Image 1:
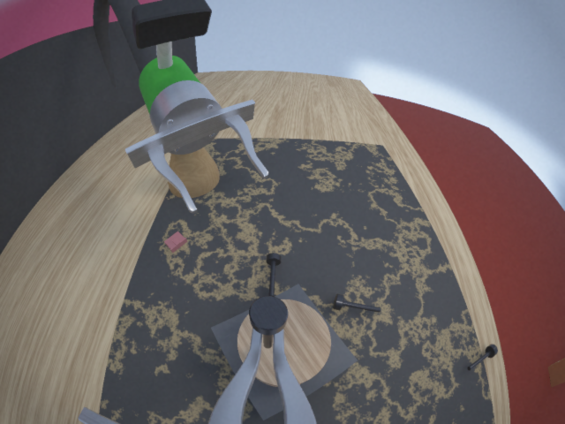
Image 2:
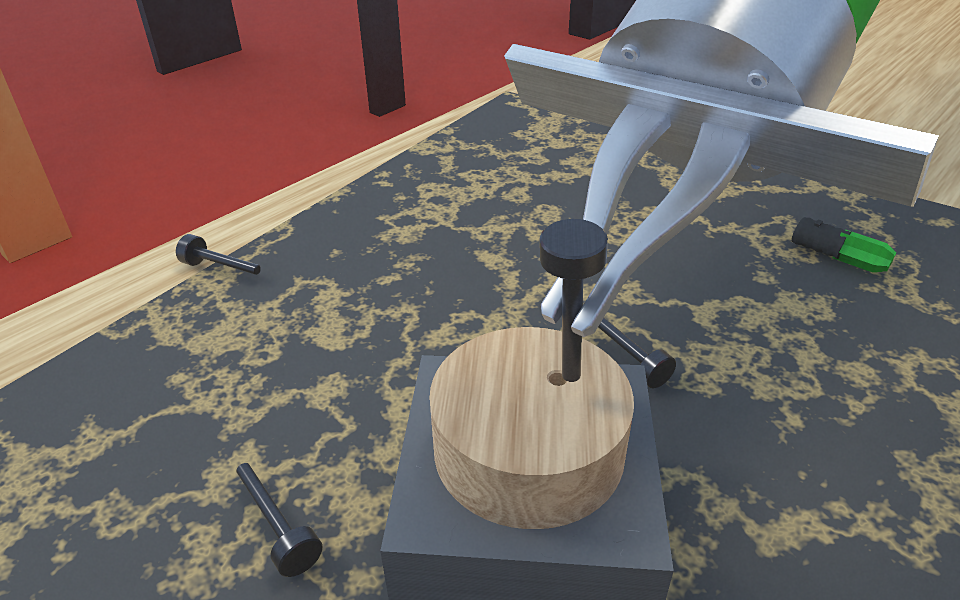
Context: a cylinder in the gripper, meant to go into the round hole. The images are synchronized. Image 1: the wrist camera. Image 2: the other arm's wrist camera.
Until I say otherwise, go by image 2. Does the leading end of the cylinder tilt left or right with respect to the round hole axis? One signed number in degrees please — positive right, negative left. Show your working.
Leading end at [571, 376]
30 mm back along its center line: [572, 289]
If it were straight, that would be at [579, 285]
The difference has a component of 6.4 px left
At about 4.23 px/mm, that's 6.4 / 4.23 = 1.5 mm
Its rear end leans asin(1.5 / 30) = 3° that way, so its leading end points right
Answer: 3

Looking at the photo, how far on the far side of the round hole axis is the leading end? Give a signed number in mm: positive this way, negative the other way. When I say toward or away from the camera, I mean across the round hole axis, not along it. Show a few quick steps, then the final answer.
Leading end at [571, 376], round hole at [558, 377]
Gap along the axis ≈ 8.3 mm
Pushed straight in, it lands at [569, 398]
Its miss has a component of 19.1 px towards the camera
Scale that way ≈ 2.58 px/mm
Offset = 19.1 / 2.58 = 7.4 mm
Answer: -7.4

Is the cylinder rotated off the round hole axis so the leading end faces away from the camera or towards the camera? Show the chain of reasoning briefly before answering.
Leading end at [571, 376]
30 mm back along its center line: [572, 289]
If it were straight, that would be at [579, 285]
The difference has a component of 3.8 px towards the camera
At about 2.53 px/mm, that's 3.8 / 2.53 = 1.5 mm
Its rear end leans asin(1.5 / 30) = 3° that way, so its leading end points away from the camera
Answer: Away
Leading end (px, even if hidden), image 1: [267, 344]
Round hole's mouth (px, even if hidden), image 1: [279, 355]
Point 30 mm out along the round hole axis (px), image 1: [281, 344]
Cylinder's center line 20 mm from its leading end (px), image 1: [268, 333]
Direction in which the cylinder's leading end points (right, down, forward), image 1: [-0.06, 0.75, 0.66]
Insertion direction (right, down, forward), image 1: [-0.04, 0.71, 0.71]
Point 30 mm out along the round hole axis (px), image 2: [564, 293]
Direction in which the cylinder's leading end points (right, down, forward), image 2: [0.07, 0.76, 0.64]
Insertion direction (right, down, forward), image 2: [0.02, 0.79, 0.61]
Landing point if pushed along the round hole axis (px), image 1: [268, 347]
